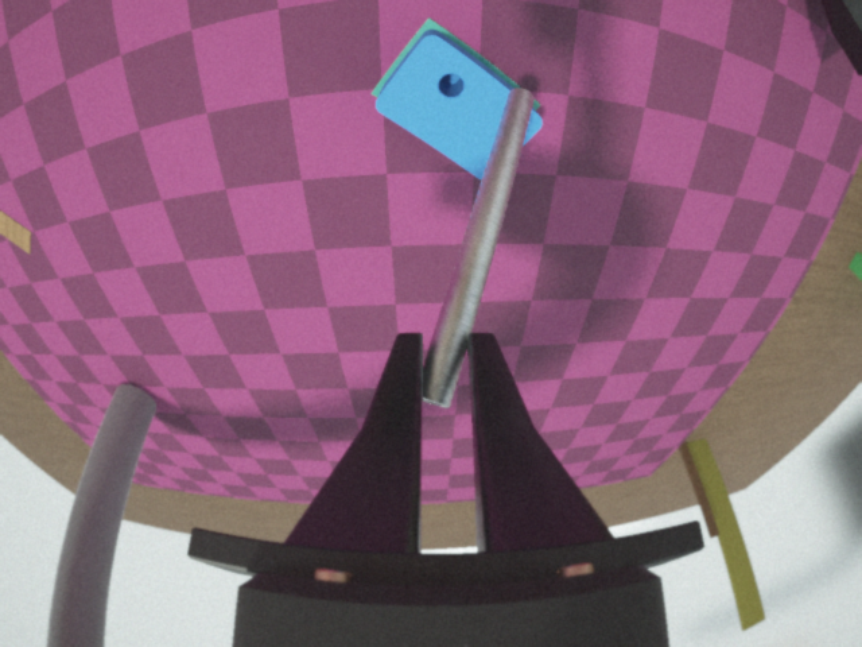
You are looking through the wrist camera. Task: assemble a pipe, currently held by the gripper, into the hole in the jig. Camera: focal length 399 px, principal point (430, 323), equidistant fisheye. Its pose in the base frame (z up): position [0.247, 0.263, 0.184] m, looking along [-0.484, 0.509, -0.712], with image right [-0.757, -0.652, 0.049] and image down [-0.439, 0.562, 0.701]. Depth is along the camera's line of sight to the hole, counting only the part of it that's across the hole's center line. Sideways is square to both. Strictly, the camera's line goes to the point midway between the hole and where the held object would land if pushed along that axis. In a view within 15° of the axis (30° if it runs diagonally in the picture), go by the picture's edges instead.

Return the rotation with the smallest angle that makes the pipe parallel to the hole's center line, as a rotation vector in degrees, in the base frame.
[31, 3, 0]

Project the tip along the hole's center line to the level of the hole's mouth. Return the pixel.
(510, 83)

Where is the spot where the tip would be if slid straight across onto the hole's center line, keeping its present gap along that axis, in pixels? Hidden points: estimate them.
(454, 100)

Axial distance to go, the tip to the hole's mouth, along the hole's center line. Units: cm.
Can't tell exactly when looking along the axis: roughly 0.90 to 2.60 cm. A side view would help.

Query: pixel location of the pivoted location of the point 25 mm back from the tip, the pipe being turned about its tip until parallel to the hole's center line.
(537, 121)

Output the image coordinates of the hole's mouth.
(451, 85)

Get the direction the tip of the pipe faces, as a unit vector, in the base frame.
[0.06, -0.59, -0.81]

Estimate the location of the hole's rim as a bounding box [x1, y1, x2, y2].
[438, 74, 464, 97]

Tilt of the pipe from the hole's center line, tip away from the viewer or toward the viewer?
Toward

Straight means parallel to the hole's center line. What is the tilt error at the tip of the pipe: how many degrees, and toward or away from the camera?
16° toward the camera

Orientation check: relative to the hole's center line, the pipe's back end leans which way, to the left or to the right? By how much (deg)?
27 degrees left

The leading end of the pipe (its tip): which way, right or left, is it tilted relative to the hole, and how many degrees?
Right, 27°

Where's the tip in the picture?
(521, 97)

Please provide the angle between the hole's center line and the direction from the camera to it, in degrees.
14

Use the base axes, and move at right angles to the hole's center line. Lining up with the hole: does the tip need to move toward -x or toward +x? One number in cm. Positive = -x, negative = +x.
-1.57

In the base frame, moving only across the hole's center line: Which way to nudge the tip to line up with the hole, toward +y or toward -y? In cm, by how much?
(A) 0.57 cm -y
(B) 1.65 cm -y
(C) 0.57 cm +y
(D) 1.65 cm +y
D

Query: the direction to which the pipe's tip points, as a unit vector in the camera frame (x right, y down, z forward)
[0.30, -0.92, 0.25]

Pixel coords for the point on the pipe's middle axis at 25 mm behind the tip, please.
(507, 148)
